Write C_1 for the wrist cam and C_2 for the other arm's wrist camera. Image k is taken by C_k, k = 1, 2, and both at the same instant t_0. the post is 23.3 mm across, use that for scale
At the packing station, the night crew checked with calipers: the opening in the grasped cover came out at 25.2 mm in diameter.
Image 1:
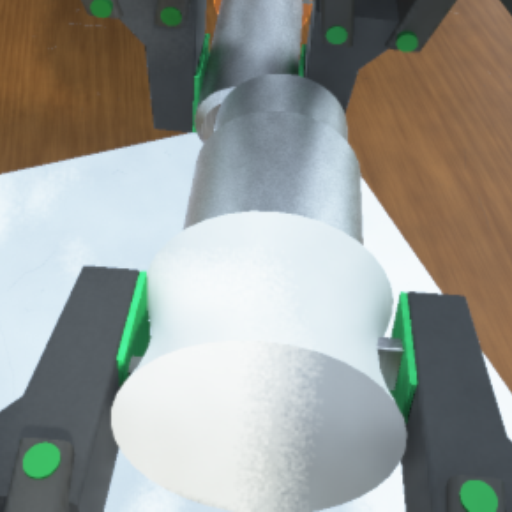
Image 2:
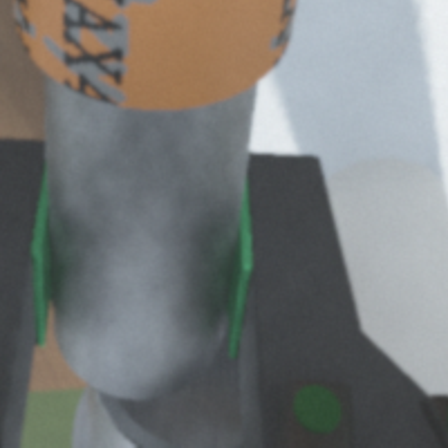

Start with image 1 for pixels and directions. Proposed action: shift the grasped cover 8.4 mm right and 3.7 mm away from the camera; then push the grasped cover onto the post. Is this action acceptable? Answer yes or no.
No. That move goes the wrong way. Swing the grasped cover's tail end 5° away from the camera, pivoting on its leading end. Move the grasped cover 8.4 mm left and 3.7 mm away from the camera. Then guide it straight on.
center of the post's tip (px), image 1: (243, 132)
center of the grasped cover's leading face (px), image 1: (281, 128)
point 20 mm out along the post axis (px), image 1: (234, 195)
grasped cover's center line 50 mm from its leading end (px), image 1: (267, 302)
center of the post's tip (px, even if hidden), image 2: (138, 323)
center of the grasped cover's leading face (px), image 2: (199, 358)
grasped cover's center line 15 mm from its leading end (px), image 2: (192, 425)
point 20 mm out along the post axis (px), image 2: (134, 400)
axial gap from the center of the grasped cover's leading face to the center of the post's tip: 1.4 mm
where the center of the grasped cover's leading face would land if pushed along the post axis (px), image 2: (199, 352)
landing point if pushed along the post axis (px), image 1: (281, 124)

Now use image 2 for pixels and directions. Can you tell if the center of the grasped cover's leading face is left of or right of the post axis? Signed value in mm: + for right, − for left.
+8.6

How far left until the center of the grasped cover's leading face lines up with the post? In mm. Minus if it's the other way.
+8.6
